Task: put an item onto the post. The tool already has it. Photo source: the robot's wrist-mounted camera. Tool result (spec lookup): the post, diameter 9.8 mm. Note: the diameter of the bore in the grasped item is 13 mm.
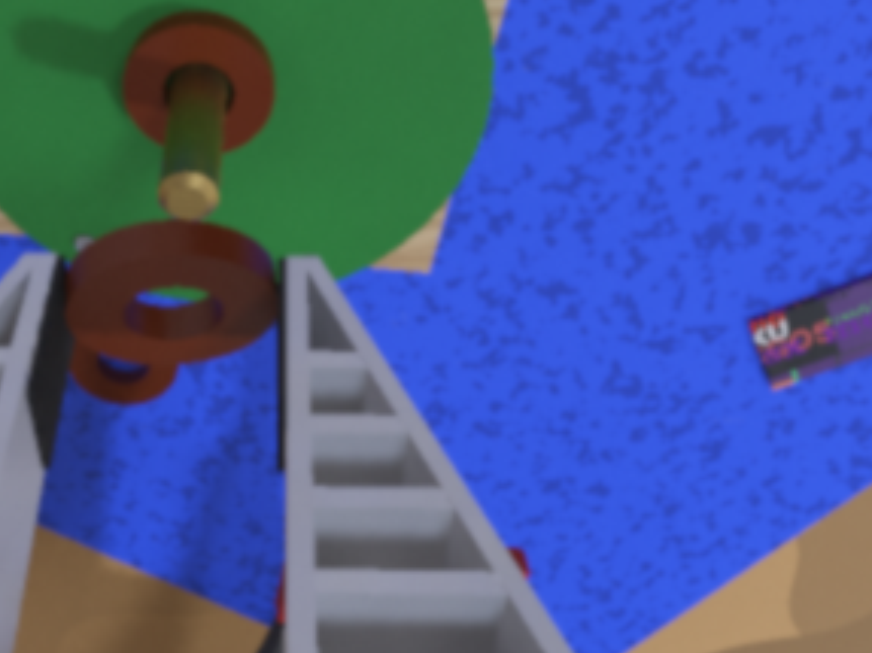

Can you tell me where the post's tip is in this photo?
[187, 203]

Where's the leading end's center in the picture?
[171, 279]

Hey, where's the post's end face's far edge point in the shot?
[185, 219]

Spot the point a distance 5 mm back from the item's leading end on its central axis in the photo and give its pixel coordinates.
[173, 311]

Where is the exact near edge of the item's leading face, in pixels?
[181, 217]

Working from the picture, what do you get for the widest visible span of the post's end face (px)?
41 px

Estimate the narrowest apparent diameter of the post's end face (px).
32 px

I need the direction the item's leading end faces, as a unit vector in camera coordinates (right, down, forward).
[-0.08, -0.86, 0.50]

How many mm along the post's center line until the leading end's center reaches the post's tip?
31.6 mm

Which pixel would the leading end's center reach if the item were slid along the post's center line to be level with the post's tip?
[187, 140]

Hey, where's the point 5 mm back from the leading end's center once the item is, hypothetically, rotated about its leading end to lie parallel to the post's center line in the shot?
[168, 305]

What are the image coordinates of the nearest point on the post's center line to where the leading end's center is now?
[172, 343]

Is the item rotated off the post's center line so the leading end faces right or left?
left

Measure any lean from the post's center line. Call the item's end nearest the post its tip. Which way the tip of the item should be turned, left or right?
It should be turned to the right.

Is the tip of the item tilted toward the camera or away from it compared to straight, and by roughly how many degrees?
Toward the camera, 15°

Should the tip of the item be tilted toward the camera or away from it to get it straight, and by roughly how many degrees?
Away from the camera, 15°

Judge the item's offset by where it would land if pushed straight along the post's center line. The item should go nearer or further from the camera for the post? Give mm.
Further, 12.0 mm.
